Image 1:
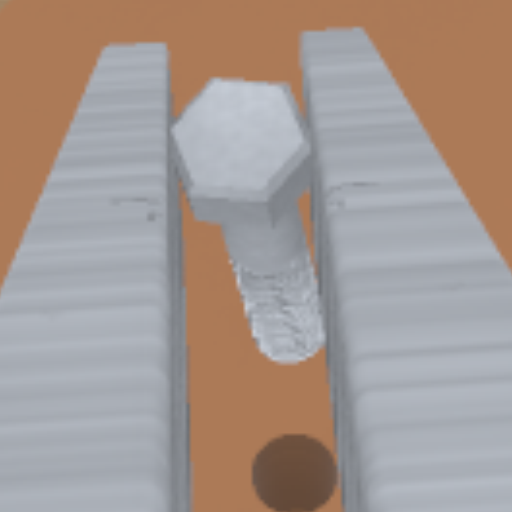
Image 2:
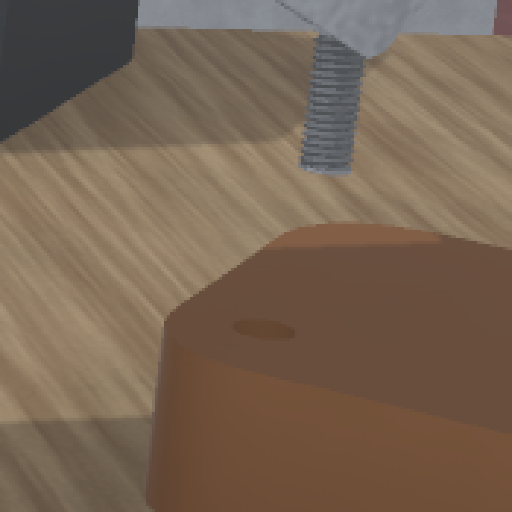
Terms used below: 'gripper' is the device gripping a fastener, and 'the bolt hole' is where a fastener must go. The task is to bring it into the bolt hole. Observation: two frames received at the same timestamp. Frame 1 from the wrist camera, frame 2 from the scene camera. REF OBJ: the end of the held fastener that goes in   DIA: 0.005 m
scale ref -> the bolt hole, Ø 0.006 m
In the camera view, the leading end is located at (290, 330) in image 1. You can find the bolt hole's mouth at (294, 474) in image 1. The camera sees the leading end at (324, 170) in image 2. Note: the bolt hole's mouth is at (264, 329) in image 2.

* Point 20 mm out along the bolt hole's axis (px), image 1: (289, 358)
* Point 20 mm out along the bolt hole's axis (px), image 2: (290, 125)
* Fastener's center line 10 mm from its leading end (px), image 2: (338, 63)
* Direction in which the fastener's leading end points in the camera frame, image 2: [-0.07, 0.98, 0.19]
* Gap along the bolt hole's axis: 15.7 mm
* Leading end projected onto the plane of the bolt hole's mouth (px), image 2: (303, 329)
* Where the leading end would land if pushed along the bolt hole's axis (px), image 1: (294, 422)

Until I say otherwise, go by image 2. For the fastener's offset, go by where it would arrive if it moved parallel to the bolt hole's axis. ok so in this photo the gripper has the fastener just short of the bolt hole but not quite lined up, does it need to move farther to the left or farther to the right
farther to the left

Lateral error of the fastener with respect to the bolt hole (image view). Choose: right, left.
Right

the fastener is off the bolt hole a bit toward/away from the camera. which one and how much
away, 1.5 mm

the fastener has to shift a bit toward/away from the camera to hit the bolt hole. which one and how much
toward, 1.5 mm

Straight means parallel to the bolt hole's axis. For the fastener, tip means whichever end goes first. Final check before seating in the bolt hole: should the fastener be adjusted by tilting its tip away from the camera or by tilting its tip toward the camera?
It should be adjusted by tilting its tip 6° away from the camera.

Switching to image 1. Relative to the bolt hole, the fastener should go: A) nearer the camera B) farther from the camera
A

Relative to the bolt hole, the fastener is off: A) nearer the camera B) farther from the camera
B
